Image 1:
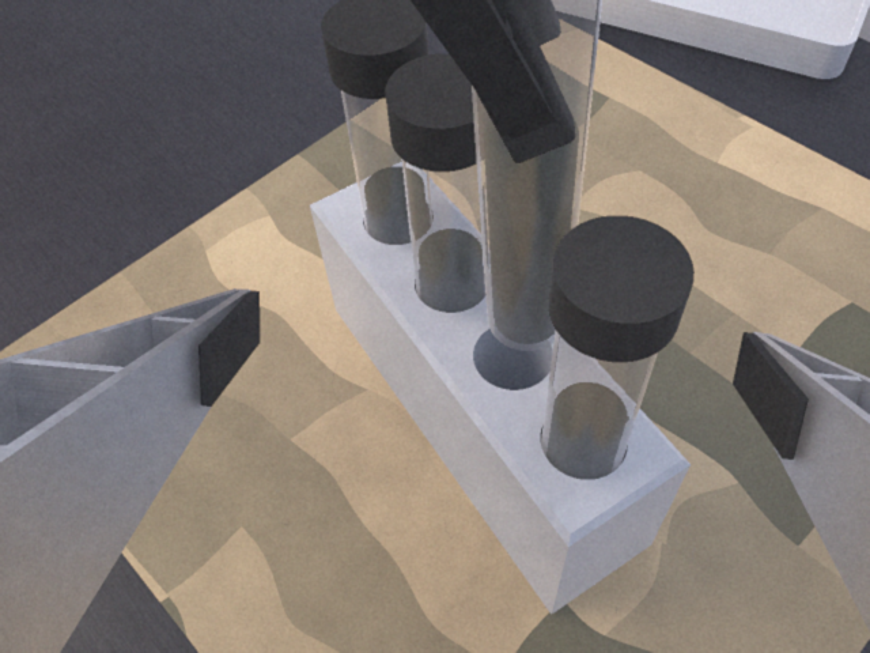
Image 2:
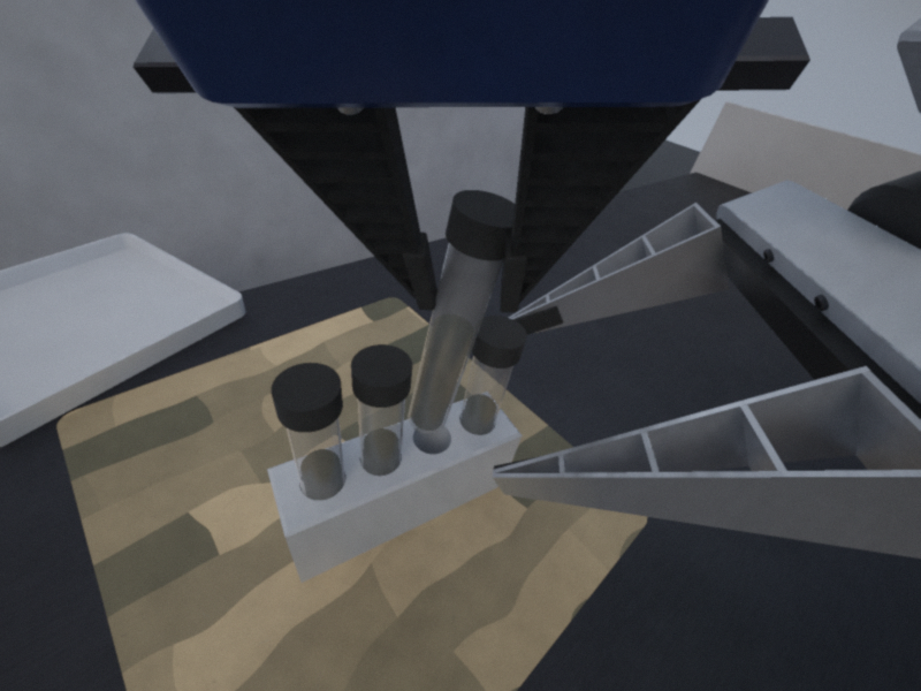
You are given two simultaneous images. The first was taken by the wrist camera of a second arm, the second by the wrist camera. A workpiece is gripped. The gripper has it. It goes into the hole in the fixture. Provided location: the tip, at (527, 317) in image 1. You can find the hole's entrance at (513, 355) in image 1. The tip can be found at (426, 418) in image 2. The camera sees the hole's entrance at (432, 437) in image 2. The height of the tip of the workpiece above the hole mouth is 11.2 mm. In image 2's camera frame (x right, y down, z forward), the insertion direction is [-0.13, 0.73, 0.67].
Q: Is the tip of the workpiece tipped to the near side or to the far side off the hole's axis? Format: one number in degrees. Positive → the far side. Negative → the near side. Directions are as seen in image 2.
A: +2.4

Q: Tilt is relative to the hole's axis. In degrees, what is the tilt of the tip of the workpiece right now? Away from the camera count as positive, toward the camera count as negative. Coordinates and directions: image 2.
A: +2.4°

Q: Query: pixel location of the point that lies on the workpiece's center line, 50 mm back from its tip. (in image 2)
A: (445, 355)

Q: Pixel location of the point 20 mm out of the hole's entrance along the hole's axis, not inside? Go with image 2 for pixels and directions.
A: (435, 414)

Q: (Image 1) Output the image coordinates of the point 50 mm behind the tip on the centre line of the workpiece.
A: (529, 193)

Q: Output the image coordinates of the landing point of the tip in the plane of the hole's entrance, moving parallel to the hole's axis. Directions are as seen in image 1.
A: (525, 341)

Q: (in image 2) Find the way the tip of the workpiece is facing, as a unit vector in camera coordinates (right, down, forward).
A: [-0.22, 0.69, 0.69]

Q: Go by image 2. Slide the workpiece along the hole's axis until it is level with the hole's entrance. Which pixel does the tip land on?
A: (425, 431)

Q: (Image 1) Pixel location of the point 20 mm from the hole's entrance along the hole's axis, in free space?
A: (515, 310)

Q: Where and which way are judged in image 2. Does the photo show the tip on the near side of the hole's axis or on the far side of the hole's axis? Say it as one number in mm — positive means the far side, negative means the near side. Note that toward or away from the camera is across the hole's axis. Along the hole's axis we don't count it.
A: +3.5

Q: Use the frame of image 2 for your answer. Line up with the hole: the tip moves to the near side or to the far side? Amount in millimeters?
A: Near side, 3.5 mm

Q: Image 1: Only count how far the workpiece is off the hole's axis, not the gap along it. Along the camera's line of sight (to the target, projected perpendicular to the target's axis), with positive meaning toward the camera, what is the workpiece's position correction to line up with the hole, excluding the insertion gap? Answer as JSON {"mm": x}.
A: {"mm": 4.6}

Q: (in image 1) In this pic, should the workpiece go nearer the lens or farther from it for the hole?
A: Nearer
